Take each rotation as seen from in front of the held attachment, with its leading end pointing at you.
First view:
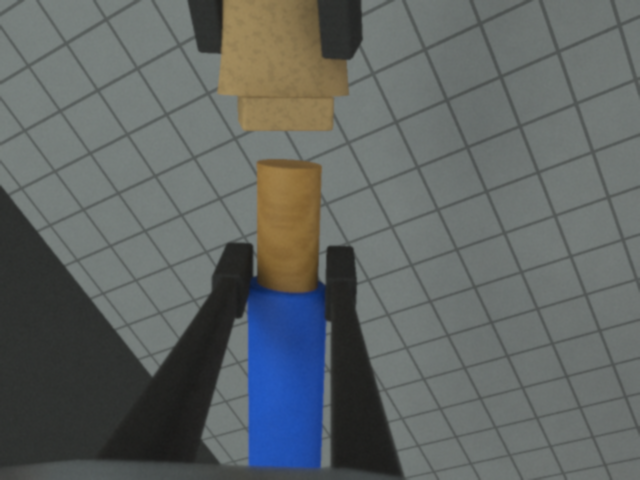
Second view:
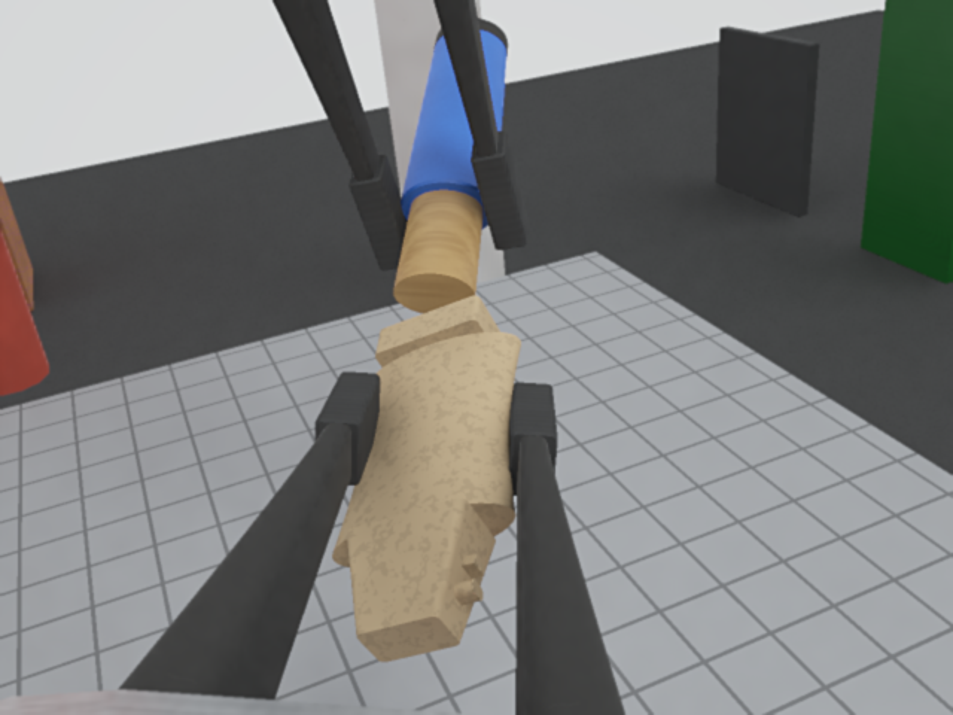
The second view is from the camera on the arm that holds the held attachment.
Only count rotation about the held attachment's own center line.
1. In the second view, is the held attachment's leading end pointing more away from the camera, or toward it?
away

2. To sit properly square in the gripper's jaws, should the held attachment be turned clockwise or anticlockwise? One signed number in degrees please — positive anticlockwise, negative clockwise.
+28

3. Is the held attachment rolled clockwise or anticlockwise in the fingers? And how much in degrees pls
clockwise, 28°
